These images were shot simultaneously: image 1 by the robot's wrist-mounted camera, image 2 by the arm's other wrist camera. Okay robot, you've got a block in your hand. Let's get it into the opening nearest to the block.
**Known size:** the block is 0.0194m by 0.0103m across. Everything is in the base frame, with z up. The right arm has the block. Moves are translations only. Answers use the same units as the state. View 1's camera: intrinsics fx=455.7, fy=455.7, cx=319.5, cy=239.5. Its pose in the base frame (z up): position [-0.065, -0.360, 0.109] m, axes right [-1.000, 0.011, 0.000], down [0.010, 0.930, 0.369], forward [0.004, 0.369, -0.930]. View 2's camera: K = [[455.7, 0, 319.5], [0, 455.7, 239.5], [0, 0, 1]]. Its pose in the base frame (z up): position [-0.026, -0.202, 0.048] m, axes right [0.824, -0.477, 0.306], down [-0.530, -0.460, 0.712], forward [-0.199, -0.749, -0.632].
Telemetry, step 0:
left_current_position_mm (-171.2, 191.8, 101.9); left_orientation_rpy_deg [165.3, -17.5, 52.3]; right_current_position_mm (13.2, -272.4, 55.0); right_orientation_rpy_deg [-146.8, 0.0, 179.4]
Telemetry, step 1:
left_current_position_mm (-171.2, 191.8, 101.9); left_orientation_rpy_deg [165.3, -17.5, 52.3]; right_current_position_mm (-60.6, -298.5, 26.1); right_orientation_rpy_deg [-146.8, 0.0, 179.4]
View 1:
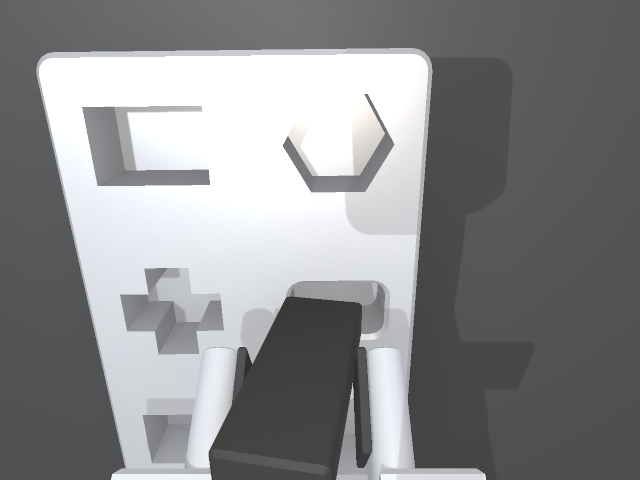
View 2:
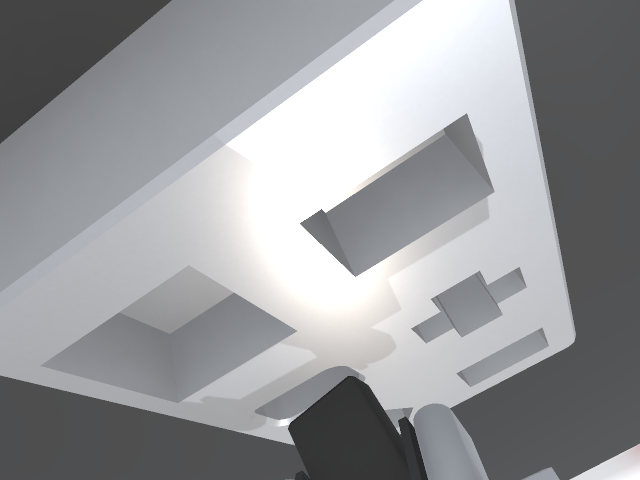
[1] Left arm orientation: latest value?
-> [165.3, -17.5, 52.3]
